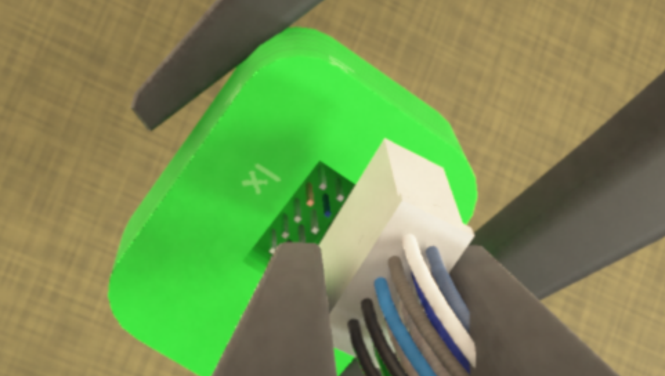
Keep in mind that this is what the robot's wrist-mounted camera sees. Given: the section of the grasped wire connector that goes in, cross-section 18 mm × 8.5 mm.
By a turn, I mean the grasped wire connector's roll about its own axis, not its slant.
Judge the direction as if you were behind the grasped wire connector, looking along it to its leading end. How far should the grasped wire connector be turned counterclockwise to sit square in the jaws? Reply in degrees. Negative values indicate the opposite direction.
+27
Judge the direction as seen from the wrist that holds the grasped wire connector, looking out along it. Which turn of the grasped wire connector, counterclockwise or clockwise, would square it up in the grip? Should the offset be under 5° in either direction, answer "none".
Counterclockwise
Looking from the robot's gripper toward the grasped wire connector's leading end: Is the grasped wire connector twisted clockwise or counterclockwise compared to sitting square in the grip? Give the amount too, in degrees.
27° clockwise
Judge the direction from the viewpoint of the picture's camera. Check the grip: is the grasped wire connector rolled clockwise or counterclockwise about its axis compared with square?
Clockwise
